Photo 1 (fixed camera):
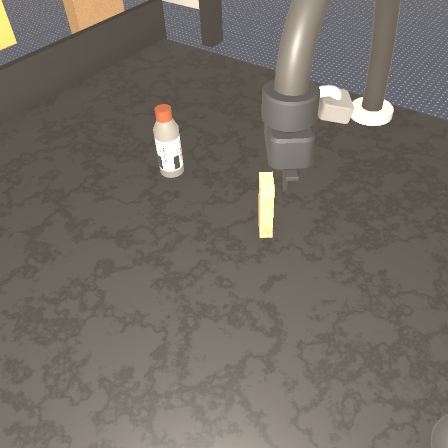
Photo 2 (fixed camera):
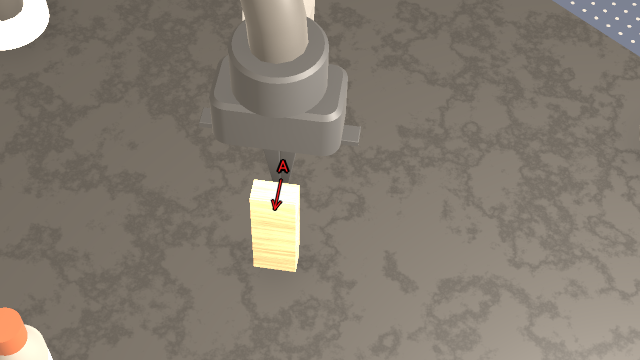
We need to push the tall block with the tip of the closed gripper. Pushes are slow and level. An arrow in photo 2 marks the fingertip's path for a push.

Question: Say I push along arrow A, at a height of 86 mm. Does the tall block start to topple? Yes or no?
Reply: Yes
